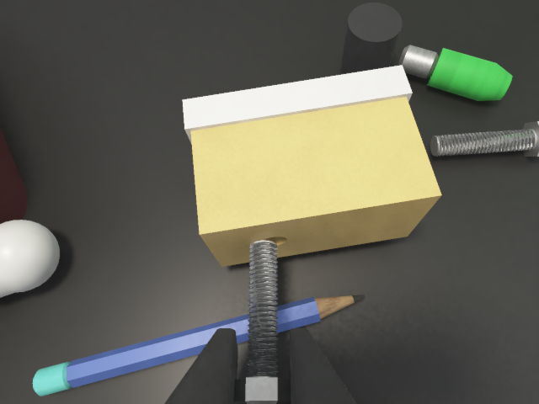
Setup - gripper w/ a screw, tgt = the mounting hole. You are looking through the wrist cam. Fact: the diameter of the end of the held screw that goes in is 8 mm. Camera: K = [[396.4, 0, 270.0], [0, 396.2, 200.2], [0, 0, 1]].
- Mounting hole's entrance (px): [272, 241]
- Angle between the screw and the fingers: 19.6°
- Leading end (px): [263, 244]
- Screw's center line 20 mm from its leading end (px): [262, 316]

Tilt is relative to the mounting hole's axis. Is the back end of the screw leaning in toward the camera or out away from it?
toward

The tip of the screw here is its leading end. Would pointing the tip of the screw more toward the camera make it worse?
No
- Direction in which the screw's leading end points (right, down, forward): [0.00, -0.88, 0.48]

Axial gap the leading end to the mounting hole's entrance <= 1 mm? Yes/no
Yes
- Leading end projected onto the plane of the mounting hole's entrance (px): [263, 242]
